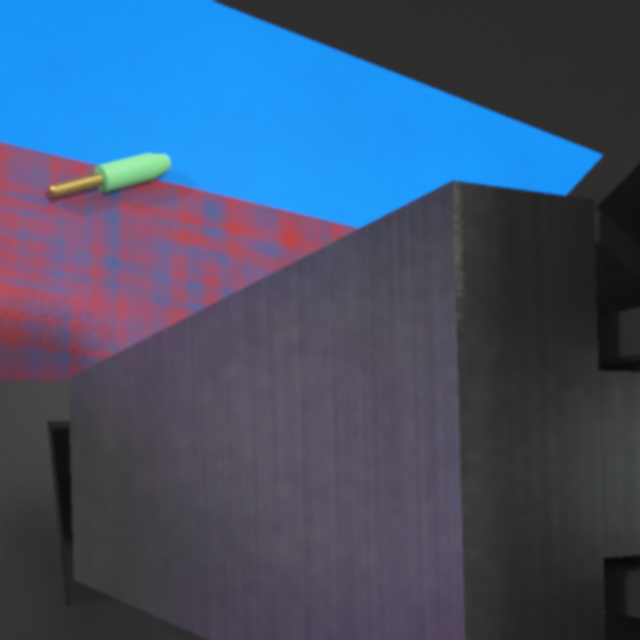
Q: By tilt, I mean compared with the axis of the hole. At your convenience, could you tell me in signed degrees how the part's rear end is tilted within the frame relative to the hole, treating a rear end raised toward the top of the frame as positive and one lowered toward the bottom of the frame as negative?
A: -20°

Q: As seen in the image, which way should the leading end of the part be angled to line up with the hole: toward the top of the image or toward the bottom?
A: bottom

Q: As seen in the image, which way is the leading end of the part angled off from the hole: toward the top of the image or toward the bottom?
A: top

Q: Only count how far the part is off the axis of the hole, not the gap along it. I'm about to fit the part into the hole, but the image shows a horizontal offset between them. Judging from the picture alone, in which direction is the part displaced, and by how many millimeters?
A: Left, 2.0 mm.

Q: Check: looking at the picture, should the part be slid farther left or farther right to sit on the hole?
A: Farther right

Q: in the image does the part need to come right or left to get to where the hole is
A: right

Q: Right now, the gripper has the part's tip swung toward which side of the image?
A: Left

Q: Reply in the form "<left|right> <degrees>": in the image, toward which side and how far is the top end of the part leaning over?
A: right 3

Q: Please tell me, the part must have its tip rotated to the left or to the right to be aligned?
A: To the right.
